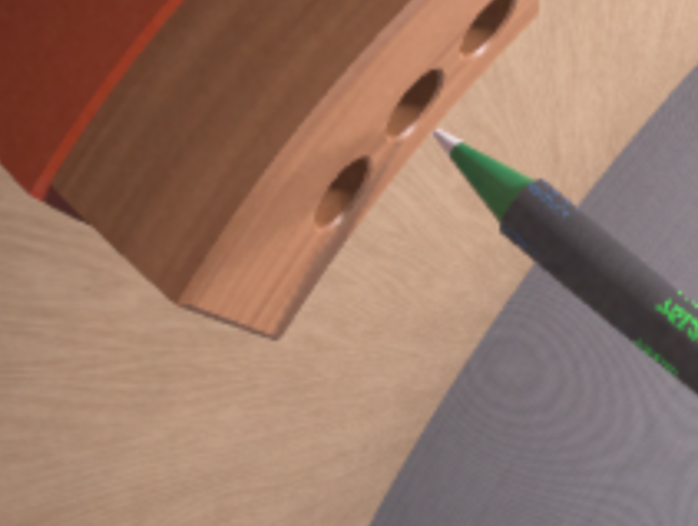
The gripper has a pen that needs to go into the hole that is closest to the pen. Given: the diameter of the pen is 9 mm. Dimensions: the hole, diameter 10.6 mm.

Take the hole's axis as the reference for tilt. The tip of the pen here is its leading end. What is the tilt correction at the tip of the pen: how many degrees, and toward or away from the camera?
6.9° toward the camera
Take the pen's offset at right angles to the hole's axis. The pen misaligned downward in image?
Yes
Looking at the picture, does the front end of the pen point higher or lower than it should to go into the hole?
higher
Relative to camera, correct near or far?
Near
